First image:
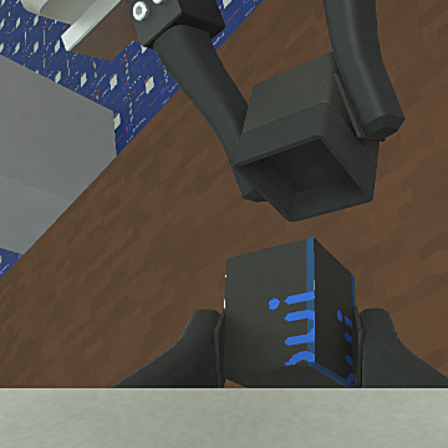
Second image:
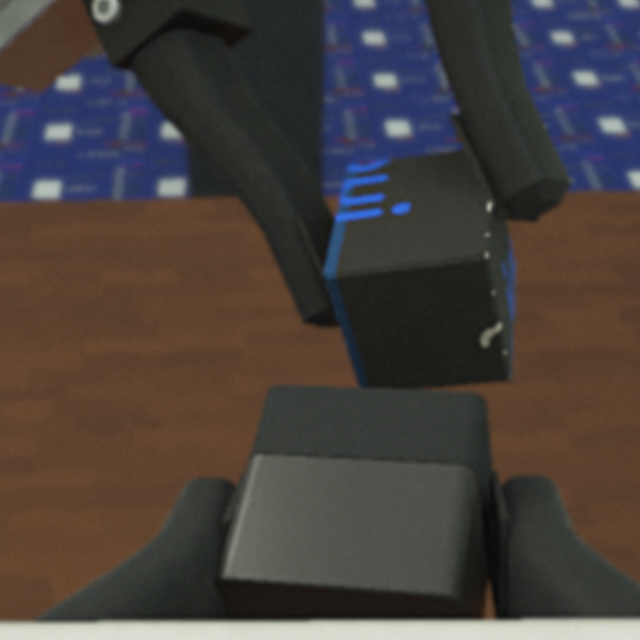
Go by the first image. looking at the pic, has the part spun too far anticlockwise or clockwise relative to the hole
clockwise

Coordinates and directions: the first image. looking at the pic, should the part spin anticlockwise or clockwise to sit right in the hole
anticlockwise

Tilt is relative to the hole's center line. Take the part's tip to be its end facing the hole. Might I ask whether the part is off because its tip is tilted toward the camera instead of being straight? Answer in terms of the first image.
Yes

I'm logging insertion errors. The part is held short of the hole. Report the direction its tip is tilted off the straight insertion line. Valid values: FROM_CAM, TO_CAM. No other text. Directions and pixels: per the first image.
TO_CAM

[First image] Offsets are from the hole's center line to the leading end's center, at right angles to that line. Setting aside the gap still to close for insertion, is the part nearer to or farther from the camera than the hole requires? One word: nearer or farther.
farther

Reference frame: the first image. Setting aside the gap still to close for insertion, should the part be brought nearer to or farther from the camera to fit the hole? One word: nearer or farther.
nearer

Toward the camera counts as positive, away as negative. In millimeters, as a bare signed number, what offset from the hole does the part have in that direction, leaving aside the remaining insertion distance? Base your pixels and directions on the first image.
-2.1

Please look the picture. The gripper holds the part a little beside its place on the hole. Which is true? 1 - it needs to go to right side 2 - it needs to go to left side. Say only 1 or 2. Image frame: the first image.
2

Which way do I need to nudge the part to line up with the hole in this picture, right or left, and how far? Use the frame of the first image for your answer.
Left, 0.6 mm

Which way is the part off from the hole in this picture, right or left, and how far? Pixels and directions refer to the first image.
Right, 0.6 mm

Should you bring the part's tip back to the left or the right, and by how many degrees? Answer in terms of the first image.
The right, 9°

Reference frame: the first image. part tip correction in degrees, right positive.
9

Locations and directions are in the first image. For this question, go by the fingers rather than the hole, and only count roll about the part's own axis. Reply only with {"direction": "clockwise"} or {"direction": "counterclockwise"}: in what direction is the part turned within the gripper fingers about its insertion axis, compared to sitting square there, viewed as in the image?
{"direction": "counterclockwise"}

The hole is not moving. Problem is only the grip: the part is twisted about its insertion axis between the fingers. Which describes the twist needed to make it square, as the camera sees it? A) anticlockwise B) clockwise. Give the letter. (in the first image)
B
